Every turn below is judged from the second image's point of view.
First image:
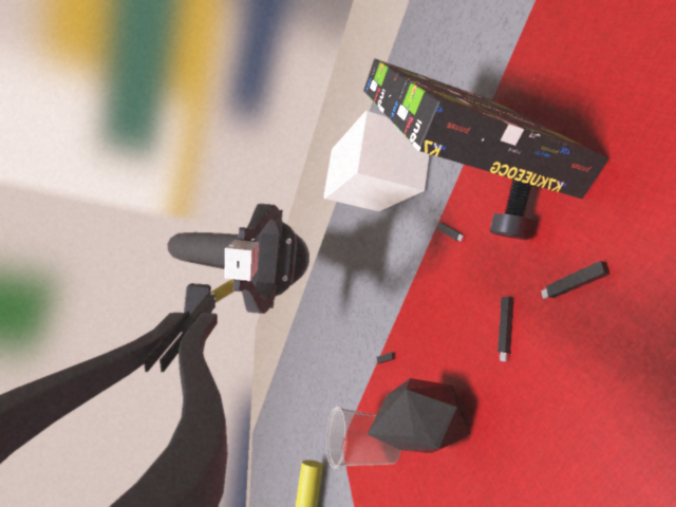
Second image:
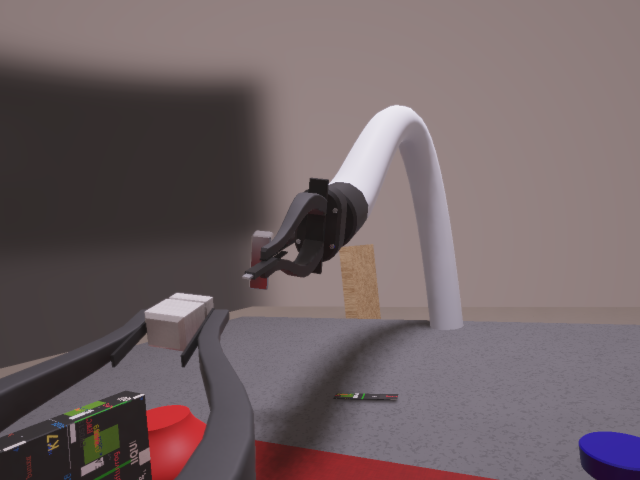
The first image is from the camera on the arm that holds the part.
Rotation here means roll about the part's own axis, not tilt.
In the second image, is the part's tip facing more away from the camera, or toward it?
toward
